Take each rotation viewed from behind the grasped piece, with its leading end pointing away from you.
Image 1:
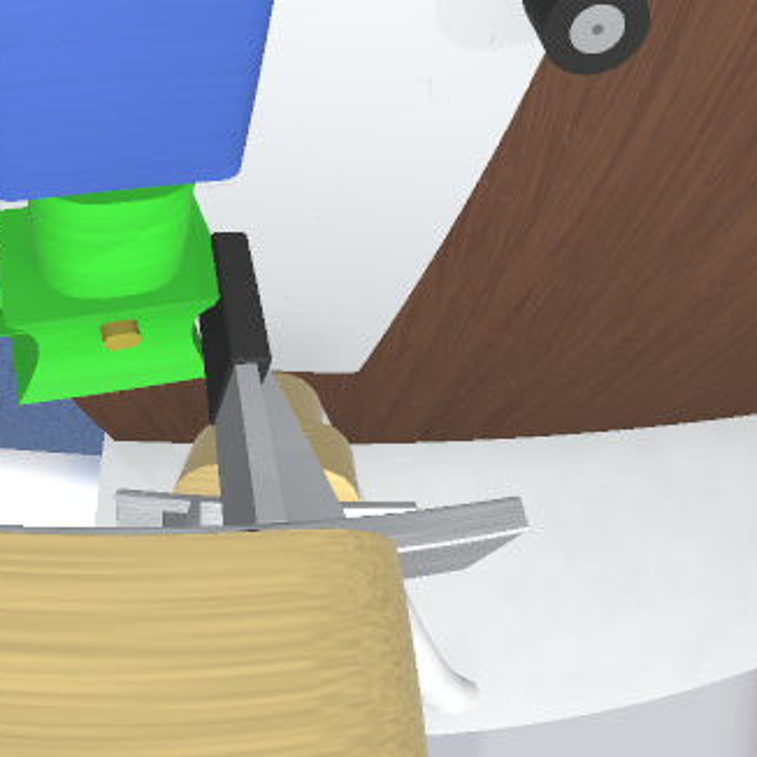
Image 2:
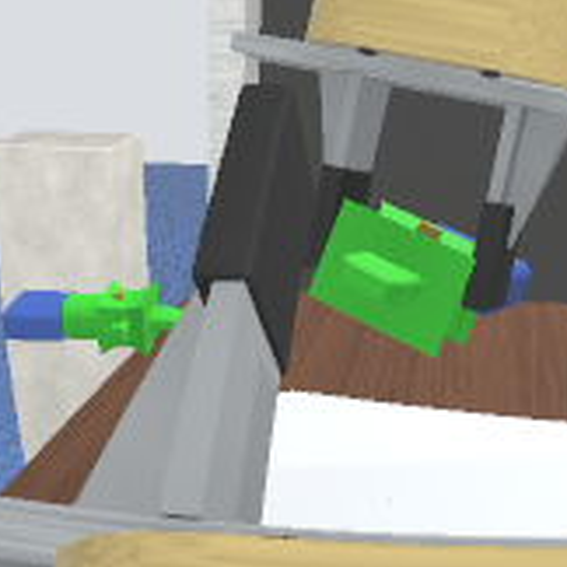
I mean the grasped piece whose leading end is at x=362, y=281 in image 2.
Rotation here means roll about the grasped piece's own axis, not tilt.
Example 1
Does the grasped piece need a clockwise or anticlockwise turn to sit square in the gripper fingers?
Clockwise
